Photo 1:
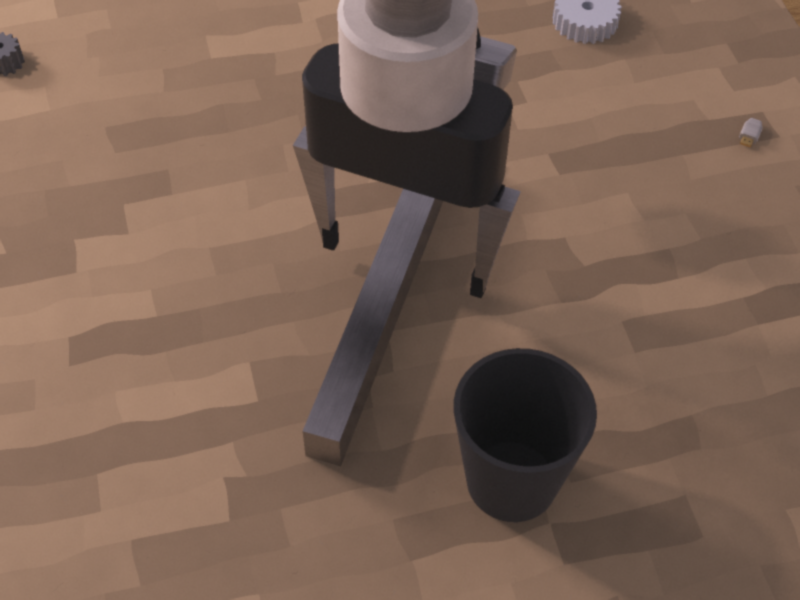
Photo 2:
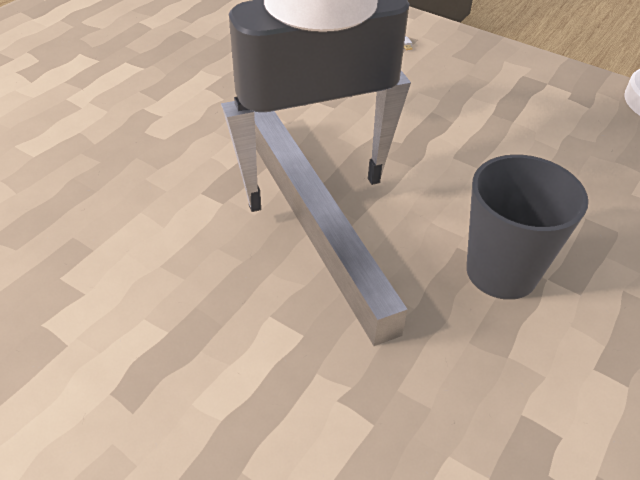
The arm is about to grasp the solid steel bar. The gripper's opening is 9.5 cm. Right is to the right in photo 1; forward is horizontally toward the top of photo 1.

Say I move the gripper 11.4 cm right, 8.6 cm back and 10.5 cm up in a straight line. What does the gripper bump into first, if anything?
Nothing
